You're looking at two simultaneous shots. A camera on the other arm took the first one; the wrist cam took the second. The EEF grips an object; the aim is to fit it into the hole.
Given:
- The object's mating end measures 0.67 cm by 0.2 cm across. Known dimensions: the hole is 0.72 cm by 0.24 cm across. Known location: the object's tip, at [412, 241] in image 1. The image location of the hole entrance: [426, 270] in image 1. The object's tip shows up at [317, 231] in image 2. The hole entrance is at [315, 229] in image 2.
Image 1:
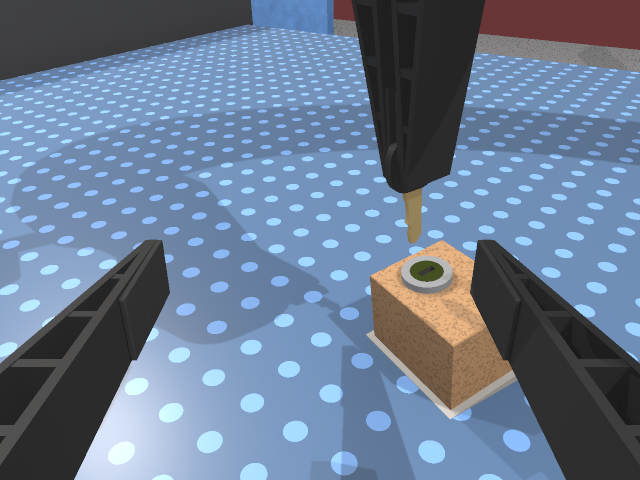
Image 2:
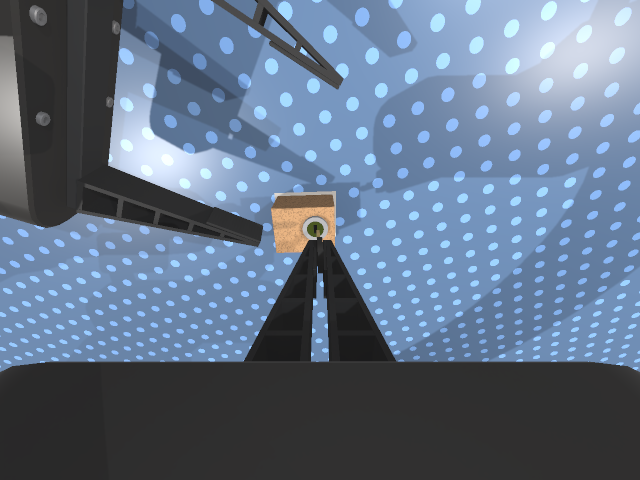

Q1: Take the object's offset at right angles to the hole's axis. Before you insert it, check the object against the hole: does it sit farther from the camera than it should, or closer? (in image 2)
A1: Closer
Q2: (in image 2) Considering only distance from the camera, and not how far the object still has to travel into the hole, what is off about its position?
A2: It is too close to the camera
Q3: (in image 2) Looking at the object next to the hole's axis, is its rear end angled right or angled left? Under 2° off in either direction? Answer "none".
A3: Right
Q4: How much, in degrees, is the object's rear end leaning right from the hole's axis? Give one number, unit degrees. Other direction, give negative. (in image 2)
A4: 2.5
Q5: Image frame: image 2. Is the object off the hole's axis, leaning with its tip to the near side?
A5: Yes
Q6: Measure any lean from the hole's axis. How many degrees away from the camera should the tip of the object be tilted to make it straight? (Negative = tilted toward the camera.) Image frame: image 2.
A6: 2.6°
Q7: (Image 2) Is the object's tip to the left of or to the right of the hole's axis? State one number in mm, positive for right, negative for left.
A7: 1.9
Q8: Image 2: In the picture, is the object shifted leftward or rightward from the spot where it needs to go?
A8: It's shifted rightward.
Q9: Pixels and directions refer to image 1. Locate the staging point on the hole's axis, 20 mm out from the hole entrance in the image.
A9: [426, 227]
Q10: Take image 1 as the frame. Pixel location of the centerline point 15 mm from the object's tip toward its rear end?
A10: [412, 205]
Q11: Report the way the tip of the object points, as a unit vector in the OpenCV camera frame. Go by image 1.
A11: [0.10, 0.85, 0.52]
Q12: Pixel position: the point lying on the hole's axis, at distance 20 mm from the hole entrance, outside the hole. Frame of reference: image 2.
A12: [314, 241]
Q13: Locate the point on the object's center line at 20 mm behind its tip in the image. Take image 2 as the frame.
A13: [319, 245]
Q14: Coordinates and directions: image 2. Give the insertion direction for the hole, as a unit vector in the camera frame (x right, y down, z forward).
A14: [0.00, -0.44, 0.90]
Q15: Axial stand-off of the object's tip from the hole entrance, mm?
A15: 14.6 mm
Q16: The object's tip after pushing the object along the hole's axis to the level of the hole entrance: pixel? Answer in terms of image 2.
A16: [318, 223]
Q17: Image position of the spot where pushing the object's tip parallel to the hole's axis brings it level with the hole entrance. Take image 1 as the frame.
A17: [412, 273]
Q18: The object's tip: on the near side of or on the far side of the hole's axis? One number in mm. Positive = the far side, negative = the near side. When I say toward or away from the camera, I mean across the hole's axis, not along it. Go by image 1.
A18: -1.3
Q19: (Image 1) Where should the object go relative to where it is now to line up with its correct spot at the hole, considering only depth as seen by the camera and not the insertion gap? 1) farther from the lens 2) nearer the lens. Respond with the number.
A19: 1
